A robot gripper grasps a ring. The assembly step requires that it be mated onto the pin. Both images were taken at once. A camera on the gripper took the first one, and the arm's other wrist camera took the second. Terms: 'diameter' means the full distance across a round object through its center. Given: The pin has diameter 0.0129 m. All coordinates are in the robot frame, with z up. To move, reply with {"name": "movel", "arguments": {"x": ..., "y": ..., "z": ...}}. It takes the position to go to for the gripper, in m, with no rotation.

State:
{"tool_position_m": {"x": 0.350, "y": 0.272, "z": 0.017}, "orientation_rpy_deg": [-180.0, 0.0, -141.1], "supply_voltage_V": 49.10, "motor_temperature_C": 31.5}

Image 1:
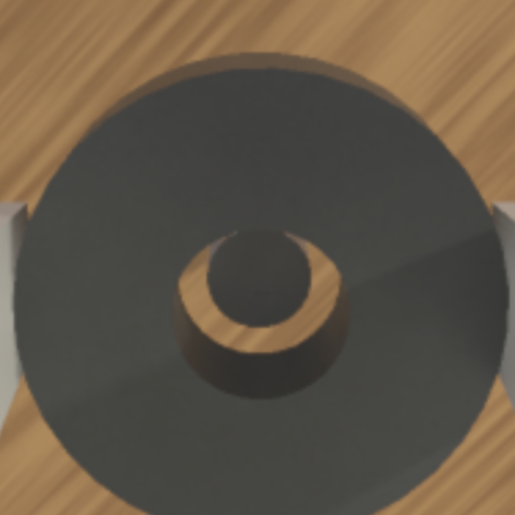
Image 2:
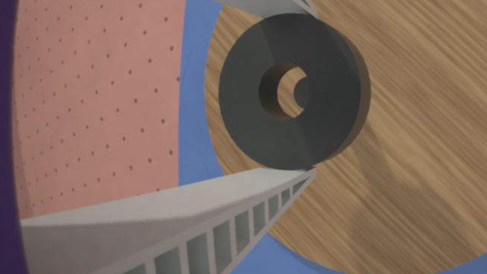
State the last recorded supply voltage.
49.10 V
